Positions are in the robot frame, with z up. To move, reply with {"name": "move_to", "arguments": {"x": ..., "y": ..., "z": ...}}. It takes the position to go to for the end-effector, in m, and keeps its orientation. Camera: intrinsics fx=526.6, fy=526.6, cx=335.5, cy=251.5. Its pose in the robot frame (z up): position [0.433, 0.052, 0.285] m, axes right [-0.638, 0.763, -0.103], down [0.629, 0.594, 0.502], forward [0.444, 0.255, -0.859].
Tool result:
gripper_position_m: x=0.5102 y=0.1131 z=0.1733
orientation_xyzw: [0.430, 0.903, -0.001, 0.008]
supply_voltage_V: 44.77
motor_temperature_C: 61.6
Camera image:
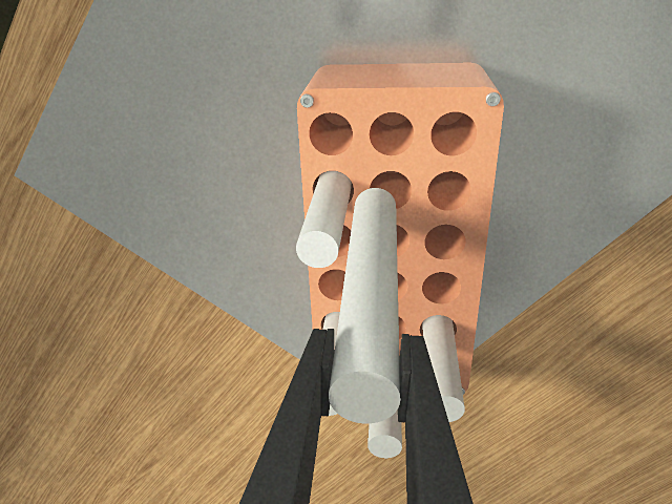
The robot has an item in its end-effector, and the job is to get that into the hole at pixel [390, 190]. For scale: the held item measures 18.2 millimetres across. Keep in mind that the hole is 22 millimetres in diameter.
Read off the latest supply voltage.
44.77 V

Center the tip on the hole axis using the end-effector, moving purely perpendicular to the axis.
{"name": "move_to", "arguments": {"x": 0.5148, "y": 0.1255, "z": 0.1733}}

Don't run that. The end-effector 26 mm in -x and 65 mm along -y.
{"name": "move_to", "arguments": {"x": 0.4842, "y": 0.0481, "z": 0.1733}}
